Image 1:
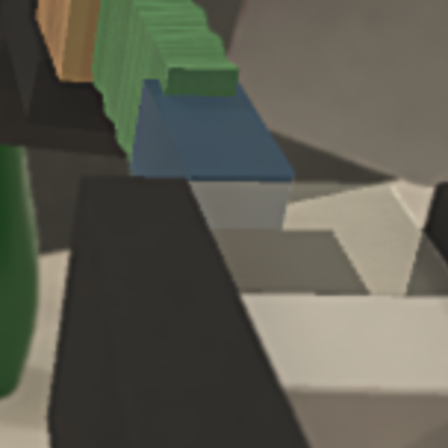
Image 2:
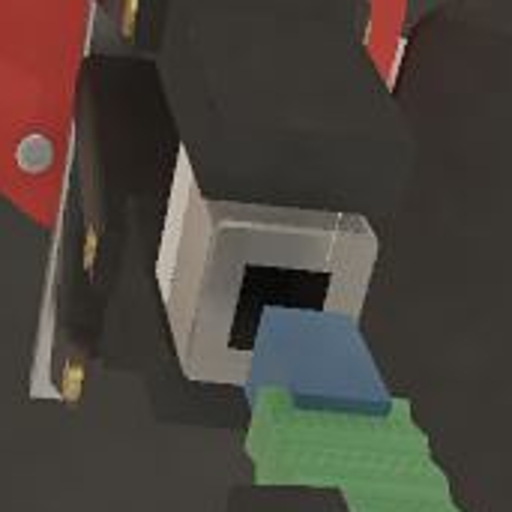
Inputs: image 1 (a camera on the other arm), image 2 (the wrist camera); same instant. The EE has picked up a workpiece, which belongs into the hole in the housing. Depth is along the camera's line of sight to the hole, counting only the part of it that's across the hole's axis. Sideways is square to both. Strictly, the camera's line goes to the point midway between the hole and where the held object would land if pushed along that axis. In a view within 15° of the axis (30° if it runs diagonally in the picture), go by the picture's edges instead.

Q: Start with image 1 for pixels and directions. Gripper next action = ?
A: It's lined up and straight, so guide it straight in.
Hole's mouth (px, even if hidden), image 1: (260, 281)
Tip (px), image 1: (232, 222)
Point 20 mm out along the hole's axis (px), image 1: (196, 151)
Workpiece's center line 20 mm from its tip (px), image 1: (173, 105)
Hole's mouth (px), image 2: (278, 311)
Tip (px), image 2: (295, 350)
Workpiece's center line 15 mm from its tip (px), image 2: (329, 434)
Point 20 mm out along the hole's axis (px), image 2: (319, 414)
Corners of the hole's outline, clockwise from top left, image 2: (245, 263), (332, 272), (310, 356), (226, 348)
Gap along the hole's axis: 8.1 mm
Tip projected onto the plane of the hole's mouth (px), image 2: (280, 311)
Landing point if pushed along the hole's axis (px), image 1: (261, 280)
